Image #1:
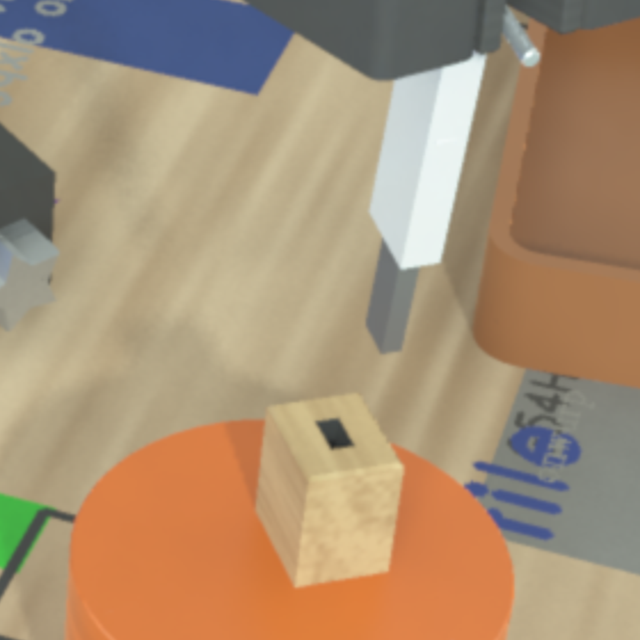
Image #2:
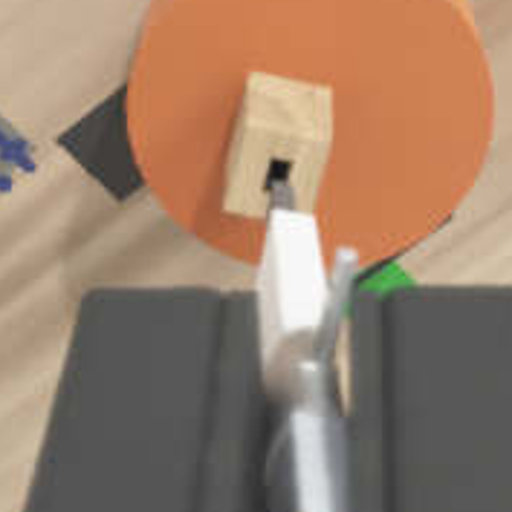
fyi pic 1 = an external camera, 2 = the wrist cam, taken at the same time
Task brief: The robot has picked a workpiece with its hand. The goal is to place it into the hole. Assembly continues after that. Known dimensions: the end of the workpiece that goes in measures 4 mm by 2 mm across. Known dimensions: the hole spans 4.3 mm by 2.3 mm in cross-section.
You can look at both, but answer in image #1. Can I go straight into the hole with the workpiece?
Not yet. Tilt the workpiece's rear end 3° left and 8° away from the camera, pivoting on its leading end. Move the workpiece 3.2 mm left and 4.5 mm away from the camera. Then push it straight in.
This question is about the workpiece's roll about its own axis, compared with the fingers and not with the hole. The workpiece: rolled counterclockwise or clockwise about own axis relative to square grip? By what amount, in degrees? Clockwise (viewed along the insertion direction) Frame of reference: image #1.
clockwise, 14°
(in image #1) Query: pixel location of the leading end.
[383, 338]
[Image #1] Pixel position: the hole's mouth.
[334, 433]
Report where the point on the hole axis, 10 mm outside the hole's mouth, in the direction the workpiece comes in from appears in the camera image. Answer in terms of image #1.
[345, 349]
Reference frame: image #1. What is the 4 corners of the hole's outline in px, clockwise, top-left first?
[315, 421], [338, 418], [354, 445], [331, 449]
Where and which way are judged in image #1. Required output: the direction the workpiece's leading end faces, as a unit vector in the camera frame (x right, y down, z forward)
[-0.08, 0.71, 0.70]
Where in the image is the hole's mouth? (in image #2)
[277, 176]
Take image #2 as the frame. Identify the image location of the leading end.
[279, 200]
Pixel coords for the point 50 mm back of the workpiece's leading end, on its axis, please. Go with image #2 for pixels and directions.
[310, 491]
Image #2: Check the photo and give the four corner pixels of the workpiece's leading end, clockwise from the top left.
[273, 179], [293, 183], [284, 220], [264, 217]
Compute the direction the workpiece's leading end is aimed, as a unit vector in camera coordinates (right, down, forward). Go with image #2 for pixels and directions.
[-0.09, -0.30, 0.95]
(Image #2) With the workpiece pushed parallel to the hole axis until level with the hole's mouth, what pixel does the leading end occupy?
[280, 131]
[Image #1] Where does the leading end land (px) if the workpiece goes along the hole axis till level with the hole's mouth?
[364, 468]
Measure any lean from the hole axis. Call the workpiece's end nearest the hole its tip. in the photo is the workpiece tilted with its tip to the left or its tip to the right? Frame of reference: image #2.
left
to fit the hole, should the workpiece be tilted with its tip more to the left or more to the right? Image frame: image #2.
right
